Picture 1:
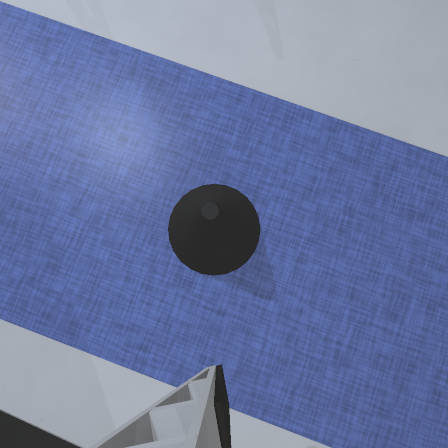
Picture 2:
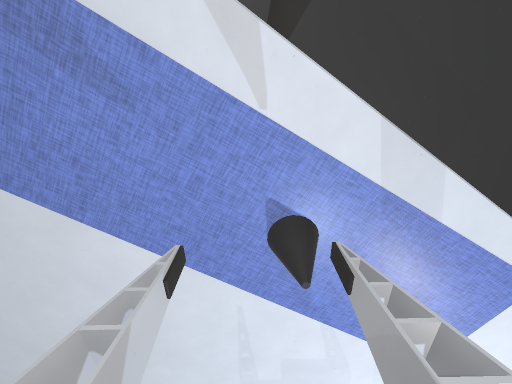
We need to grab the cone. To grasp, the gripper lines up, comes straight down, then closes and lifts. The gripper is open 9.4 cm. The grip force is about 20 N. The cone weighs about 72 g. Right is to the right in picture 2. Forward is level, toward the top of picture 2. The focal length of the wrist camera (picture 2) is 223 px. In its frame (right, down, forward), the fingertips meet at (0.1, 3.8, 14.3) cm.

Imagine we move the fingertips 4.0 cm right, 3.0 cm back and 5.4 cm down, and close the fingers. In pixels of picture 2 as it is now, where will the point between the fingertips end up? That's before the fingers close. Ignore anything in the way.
(300, 239)

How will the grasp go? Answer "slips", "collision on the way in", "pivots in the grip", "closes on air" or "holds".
closes on air

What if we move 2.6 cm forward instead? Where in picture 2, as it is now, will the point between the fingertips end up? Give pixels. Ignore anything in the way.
(258, 215)

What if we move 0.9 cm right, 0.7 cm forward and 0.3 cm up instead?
(272, 244)
